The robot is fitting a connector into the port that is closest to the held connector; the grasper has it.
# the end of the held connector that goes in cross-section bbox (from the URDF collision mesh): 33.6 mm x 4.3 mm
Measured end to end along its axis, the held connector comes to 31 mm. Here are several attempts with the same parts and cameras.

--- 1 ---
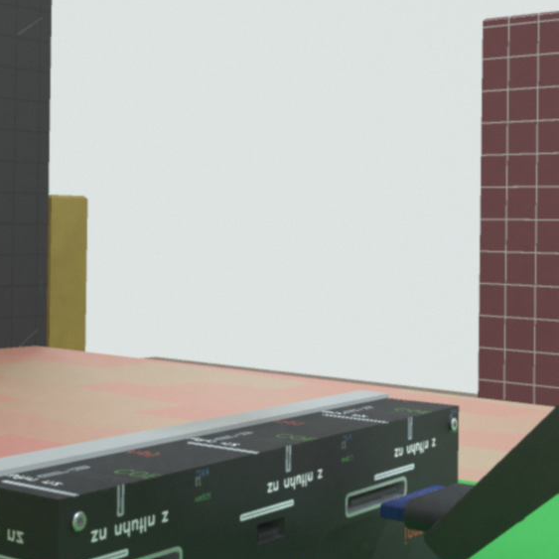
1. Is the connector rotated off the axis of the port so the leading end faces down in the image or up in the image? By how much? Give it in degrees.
0°

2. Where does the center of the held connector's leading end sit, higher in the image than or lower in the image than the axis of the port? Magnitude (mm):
0.1 mm higher

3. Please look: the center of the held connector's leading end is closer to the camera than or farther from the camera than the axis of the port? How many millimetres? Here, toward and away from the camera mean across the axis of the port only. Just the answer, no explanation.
0.2 mm farther

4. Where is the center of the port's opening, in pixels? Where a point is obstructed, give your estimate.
x=376, y=496

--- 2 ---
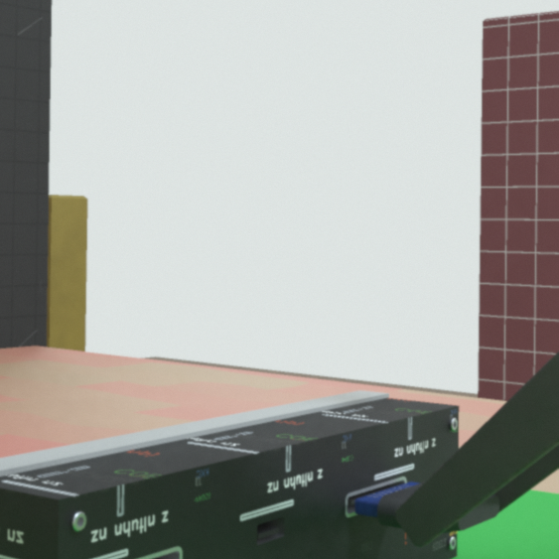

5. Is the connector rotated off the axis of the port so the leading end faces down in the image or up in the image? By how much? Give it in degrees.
0°

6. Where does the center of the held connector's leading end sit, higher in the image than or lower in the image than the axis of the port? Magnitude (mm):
0.0 mm

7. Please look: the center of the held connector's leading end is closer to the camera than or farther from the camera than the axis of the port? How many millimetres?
0.0 mm

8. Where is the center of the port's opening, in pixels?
x=376, y=496

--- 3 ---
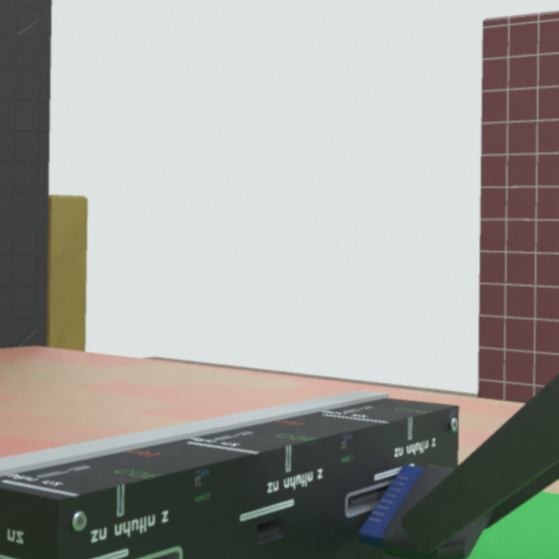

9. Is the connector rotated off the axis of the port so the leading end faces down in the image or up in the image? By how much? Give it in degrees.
3° up

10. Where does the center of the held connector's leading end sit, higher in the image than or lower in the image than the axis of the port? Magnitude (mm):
1.6 mm lower

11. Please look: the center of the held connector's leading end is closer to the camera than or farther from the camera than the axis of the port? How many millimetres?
1.9 mm farther

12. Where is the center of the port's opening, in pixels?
x=376, y=496

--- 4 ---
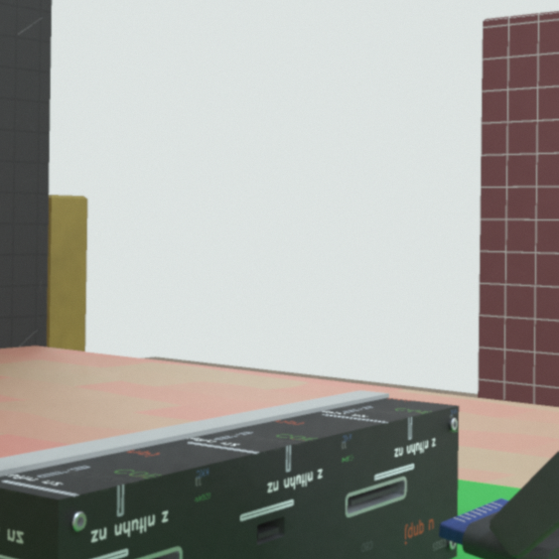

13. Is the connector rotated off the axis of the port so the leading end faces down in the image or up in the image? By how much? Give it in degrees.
8° up

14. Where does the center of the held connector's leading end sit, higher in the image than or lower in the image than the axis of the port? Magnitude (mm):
1.5 mm lower

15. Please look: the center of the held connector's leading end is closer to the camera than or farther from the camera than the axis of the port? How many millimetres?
2.1 mm farther

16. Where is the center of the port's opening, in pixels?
x=376, y=496

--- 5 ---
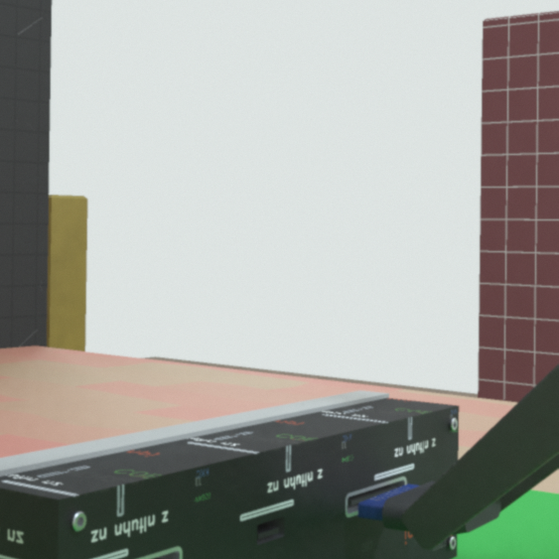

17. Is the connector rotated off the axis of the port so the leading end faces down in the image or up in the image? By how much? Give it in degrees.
1° down

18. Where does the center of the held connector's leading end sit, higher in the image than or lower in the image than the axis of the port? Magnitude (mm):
0.8 mm lower

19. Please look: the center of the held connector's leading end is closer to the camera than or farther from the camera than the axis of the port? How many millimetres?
2.8 mm closer

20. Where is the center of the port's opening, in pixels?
x=376, y=496
